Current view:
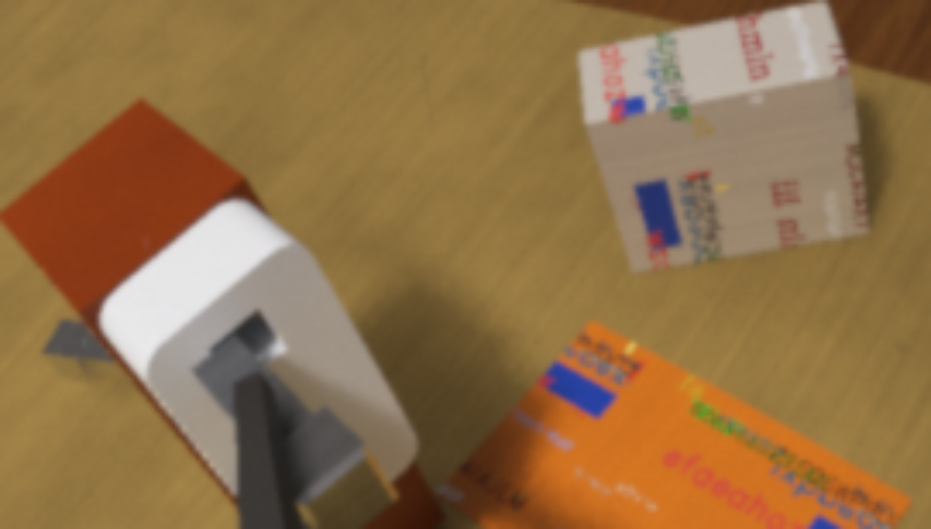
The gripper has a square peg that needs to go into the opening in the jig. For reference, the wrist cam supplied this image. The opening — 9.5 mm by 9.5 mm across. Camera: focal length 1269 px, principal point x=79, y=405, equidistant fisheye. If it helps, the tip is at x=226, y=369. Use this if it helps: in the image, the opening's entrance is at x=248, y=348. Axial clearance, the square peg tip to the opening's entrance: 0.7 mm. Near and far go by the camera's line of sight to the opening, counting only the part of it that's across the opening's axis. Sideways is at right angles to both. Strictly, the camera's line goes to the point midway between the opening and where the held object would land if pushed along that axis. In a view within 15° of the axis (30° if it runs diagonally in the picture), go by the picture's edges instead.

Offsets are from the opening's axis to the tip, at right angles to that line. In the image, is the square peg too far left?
Yes
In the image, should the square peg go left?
No
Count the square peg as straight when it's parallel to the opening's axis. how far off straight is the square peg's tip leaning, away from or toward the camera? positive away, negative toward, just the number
+6°
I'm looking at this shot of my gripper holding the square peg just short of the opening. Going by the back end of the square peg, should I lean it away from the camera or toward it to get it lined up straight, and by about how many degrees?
Away from the camera, 6°
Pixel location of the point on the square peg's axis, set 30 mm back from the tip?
x=320, y=470
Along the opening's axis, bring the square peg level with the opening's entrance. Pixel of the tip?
x=223, y=367
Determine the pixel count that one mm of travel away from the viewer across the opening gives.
4.8
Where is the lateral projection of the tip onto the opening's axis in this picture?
x=250, y=350
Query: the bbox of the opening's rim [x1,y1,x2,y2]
[210, 309, 284, 387]
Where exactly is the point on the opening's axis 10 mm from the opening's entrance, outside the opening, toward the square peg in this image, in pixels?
x=282, y=382
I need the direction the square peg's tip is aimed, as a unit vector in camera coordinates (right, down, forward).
[-0.32, -0.47, 0.82]
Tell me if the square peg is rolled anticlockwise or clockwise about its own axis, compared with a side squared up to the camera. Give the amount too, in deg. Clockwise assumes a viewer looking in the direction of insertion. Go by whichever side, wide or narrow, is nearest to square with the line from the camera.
clockwise, 5°
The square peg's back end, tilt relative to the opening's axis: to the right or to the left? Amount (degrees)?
0°
